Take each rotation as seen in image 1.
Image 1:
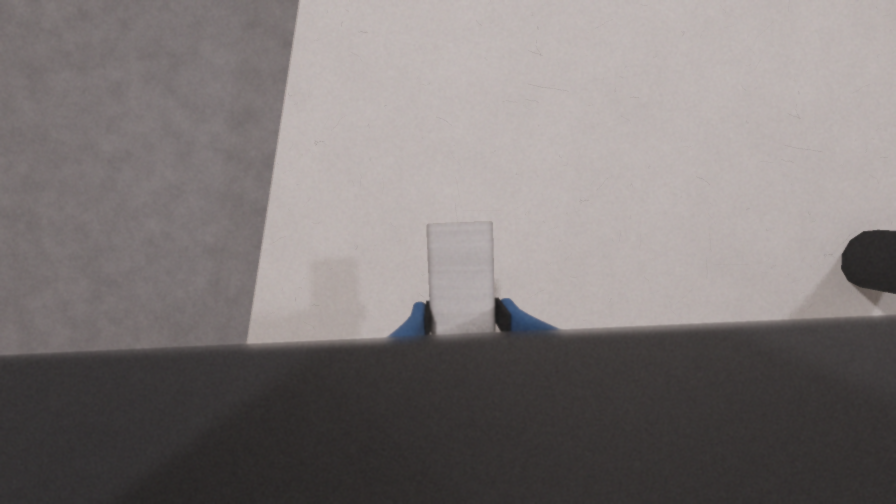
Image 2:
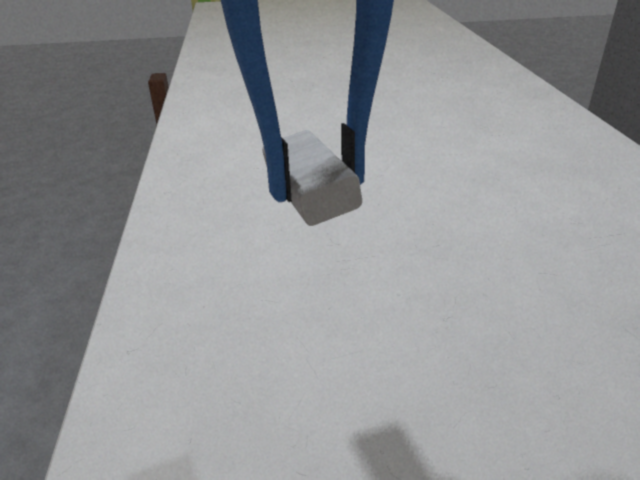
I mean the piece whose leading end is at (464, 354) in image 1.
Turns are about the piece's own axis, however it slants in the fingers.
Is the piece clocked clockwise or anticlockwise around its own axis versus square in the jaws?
clockwise

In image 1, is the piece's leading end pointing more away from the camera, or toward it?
away
